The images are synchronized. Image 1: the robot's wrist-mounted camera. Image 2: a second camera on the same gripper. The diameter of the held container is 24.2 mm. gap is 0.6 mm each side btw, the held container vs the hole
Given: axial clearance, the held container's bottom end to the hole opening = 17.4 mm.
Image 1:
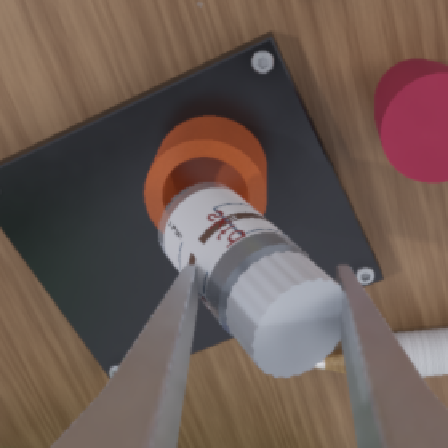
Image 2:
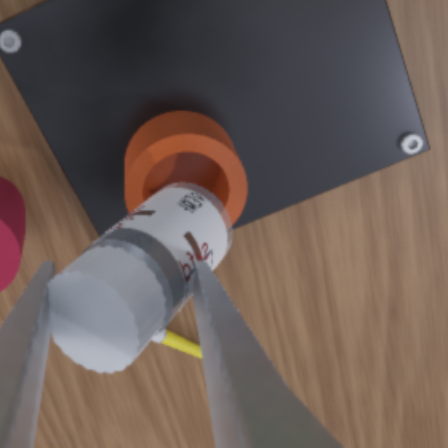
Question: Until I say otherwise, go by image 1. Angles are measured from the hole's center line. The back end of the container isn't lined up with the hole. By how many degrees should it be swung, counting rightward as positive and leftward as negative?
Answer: -29°
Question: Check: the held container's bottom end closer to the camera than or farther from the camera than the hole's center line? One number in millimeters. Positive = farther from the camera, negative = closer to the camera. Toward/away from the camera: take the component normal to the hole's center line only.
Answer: -0.9
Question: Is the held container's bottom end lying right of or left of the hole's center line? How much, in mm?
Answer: left, 0.4 mm
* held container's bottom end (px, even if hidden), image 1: [199, 221]
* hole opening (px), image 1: [205, 197]
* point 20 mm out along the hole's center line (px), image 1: [198, 229]
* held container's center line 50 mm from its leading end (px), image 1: [297, 323]
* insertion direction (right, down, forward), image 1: [0.00, -0.40, 0.92]
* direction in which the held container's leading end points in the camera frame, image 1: [-0.49, -0.37, 0.79]
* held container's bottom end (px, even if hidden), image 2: [192, 222]
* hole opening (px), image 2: [185, 192]
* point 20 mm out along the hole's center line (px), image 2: [192, 224]
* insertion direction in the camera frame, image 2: [0.00, -0.40, 0.92]
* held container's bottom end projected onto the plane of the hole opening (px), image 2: [186, 195]
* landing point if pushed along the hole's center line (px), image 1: [204, 194]
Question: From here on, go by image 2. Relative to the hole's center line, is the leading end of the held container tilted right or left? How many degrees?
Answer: right, 28°
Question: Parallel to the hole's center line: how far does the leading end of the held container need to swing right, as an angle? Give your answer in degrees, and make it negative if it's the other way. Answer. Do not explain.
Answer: -28
